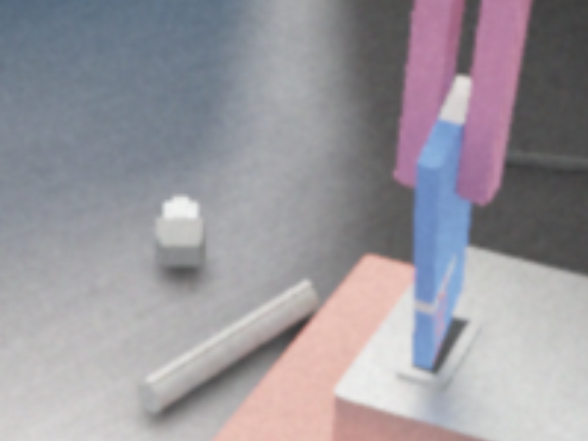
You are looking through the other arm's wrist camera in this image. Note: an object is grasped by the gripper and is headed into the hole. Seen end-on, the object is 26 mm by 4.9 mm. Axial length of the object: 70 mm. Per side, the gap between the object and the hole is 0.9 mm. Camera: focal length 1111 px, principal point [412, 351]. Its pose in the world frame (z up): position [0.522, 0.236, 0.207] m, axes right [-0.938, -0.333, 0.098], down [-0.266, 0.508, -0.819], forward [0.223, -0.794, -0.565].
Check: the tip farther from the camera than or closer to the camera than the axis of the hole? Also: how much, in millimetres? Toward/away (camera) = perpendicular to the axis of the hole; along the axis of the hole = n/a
6 mm closer
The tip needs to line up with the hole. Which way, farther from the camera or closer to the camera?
Farther
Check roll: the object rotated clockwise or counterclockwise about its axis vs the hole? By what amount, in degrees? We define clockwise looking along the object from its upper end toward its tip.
2° counterclockwise
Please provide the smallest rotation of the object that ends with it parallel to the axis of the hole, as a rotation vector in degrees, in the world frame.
[22, 3, 0]
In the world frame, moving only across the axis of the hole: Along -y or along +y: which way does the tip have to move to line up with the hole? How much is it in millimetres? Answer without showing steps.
6 mm -y
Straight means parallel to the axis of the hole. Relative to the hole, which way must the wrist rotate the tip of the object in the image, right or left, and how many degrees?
Left, 2 degrees
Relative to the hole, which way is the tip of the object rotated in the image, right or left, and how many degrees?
Right, 2 degrees
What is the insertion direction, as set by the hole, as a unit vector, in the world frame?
[0.00, 0.00, -1.00]
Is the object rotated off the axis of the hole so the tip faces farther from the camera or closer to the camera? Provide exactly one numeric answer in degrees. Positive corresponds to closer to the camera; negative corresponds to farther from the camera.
-22
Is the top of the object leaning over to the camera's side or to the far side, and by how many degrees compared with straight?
To the camera's side, 22 degrees.
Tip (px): [437, 325]
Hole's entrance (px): [441, 342]
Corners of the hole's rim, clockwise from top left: [446, 313], [469, 319], [437, 374], [411, 367]
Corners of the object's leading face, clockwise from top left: [444, 283], [463, 289], [430, 369], [411, 363]
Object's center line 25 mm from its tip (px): [441, 262]
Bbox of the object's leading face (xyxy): [411, 283, 463, 369]
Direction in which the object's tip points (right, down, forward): [-0.01, 0.56, 0.83]
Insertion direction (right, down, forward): [-0.10, 0.82, 0.57]
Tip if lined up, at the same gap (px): [445, 313]
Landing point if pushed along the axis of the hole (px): [434, 355]
